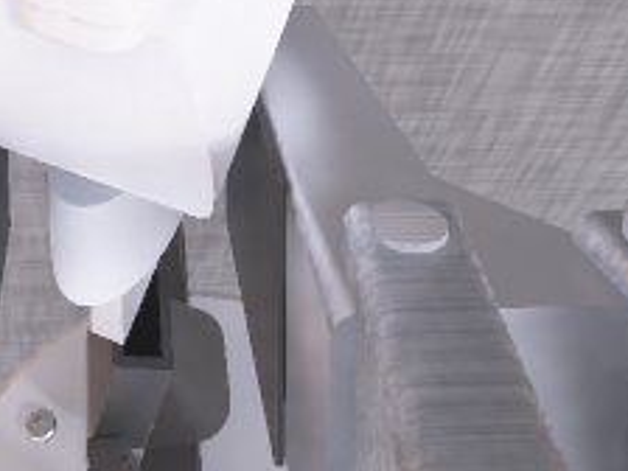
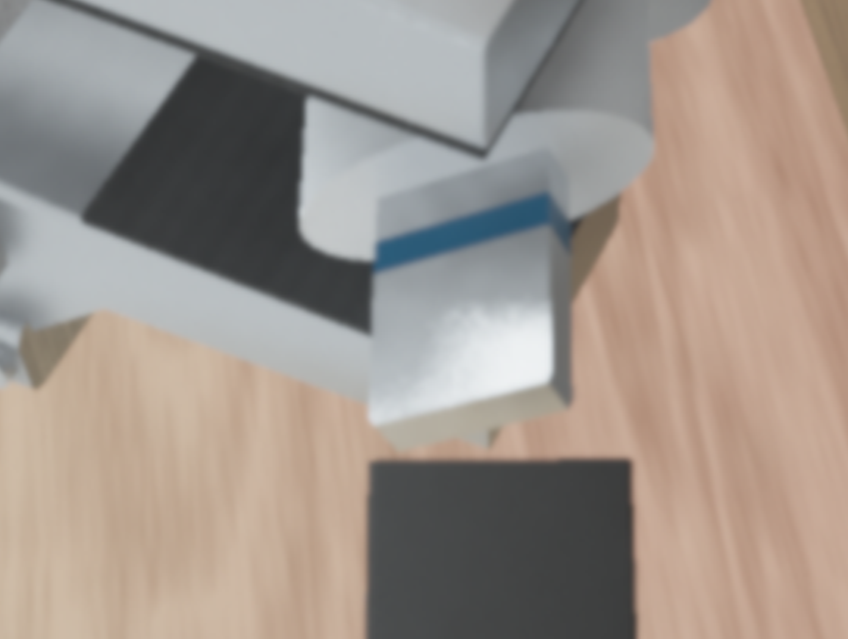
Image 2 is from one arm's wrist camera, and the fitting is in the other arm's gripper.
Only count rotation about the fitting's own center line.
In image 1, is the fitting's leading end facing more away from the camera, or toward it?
away
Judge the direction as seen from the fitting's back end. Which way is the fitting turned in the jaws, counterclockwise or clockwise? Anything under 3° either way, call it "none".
clockwise
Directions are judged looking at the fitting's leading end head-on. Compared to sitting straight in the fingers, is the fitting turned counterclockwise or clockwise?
counterclockwise
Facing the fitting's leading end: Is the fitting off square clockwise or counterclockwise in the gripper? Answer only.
counterclockwise
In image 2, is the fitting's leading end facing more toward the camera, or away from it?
toward
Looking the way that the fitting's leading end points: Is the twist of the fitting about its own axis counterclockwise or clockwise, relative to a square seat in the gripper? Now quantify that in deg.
clockwise, 24°
